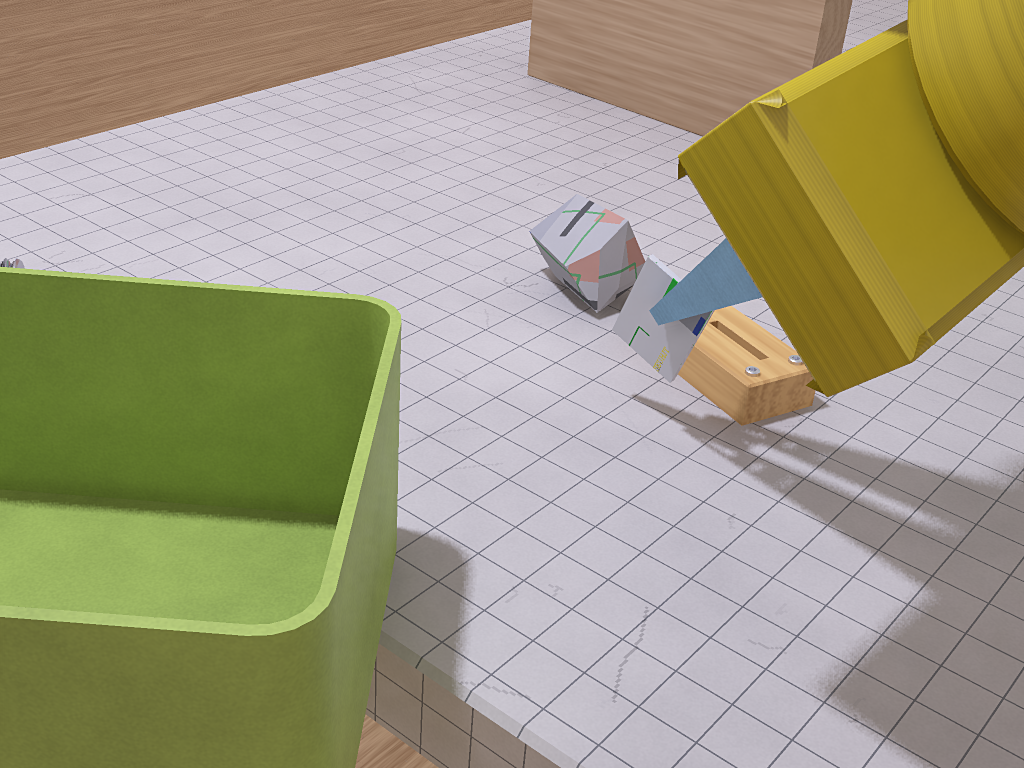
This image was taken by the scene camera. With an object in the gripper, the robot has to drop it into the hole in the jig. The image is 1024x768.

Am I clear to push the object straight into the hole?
No. Tilt the object's top 15 deg left and 16 deg away from the camera, pivoting on its bottom. Turn it 19 deg clockwise, as seen from its top. Shift the object 2.78 cm right and 2.74 cm away from the camera. Then slide it straight in.
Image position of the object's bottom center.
(642, 355)
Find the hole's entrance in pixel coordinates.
(738, 339)
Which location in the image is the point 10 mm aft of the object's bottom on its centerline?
(654, 333)
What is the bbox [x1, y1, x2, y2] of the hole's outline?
[709, 320, 769, 359]
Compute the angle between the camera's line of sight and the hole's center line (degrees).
62 deg
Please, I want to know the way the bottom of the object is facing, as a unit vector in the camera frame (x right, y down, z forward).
[-0.26, 0.61, 0.75]
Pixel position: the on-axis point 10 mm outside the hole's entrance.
(743, 311)
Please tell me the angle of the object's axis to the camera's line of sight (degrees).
45 deg
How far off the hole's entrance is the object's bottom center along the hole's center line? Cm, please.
0.45 cm
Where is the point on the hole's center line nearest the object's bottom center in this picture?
(740, 326)
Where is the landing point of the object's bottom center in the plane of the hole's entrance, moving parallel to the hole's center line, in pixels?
(640, 368)
